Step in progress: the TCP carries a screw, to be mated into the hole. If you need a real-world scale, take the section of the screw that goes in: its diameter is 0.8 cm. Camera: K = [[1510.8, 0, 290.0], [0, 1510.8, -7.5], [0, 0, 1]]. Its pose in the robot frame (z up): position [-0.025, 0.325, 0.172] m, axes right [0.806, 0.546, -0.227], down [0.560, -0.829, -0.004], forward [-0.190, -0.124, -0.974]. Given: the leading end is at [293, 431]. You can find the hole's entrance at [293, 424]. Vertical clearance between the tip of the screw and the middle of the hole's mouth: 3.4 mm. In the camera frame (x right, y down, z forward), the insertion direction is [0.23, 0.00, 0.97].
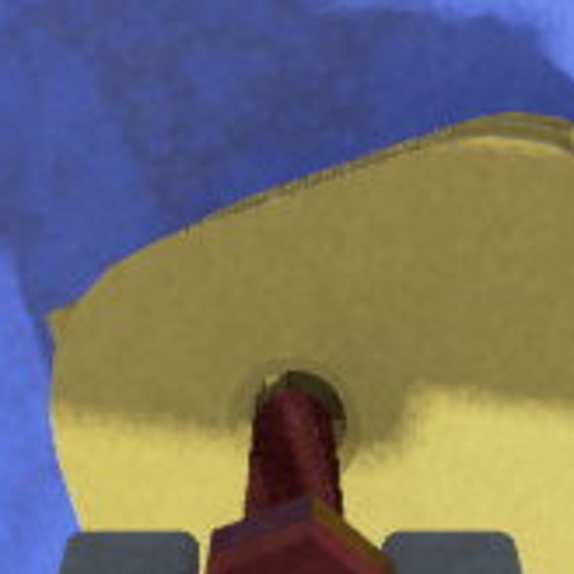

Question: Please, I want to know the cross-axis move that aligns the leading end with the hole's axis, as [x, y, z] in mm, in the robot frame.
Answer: [-0.4, -0.7, 0.0]
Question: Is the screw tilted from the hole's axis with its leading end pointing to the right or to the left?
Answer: left
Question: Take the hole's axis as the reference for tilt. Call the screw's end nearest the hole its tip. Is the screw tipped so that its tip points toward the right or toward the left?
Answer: Its tip points toward the left.
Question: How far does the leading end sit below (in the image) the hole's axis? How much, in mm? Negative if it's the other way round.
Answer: -0.4
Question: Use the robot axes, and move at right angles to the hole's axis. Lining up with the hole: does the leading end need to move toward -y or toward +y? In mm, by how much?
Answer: 0.7 mm -y
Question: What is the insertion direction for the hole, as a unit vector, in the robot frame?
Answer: [0.00, 0.00, -1.00]
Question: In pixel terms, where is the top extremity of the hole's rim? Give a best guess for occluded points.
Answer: [293, 375]
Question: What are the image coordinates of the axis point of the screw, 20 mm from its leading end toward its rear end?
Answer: [293, 502]
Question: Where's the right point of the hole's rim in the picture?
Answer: [342, 428]
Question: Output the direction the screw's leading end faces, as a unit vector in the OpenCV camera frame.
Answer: [0.00, 0.01, 1.00]
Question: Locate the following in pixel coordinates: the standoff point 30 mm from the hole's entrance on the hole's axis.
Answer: [205, 533]
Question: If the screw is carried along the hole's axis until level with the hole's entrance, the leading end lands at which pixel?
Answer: [301, 421]
